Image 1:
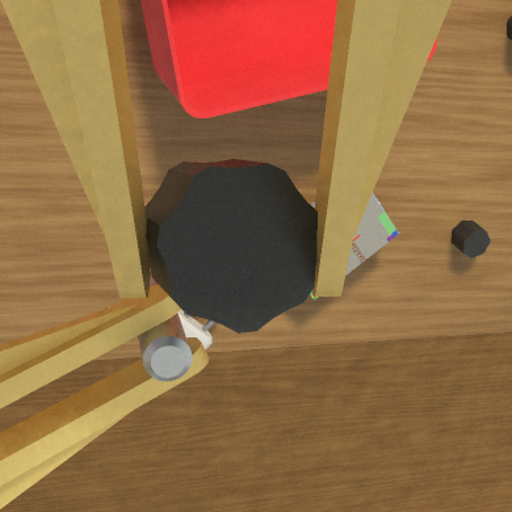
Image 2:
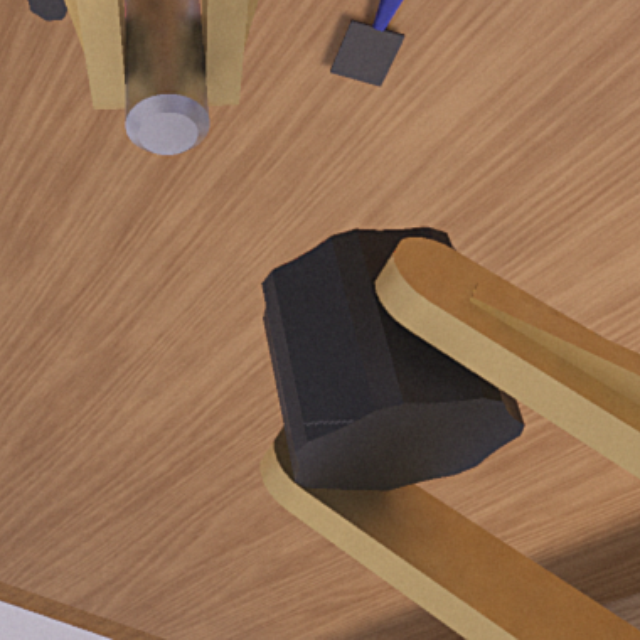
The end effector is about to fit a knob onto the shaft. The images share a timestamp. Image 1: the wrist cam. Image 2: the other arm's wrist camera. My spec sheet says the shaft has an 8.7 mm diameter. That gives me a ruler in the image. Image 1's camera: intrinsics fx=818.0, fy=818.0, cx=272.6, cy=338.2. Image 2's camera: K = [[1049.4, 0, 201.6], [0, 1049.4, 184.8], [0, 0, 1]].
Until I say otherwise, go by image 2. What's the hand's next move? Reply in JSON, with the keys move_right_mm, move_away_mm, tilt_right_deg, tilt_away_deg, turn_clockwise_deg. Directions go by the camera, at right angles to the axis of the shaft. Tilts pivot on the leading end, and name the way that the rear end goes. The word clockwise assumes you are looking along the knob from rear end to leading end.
{"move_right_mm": -18.3, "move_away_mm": -18.2, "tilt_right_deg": -4, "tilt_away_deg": -7, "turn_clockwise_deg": 0}
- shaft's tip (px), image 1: (168, 361)
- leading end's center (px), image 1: (212, 232)
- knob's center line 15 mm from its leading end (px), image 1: (236, 244)
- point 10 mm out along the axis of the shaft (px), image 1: (174, 385)
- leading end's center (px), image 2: (362, 283)
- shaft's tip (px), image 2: (168, 134)
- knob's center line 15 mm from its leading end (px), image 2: (396, 411)
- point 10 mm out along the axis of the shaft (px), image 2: (171, 207)
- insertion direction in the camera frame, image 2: [-0.05, -0.74, 0.67]
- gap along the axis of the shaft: 8.2 mm
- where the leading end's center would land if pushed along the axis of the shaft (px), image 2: (351, 225)
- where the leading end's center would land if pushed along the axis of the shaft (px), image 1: (204, 220)

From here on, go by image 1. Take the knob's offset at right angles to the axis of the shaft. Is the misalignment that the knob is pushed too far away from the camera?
No

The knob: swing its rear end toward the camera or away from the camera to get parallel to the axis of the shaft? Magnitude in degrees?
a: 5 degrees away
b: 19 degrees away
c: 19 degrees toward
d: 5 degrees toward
a

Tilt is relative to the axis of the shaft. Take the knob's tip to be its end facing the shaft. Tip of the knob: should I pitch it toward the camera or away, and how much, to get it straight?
Toward, 5°
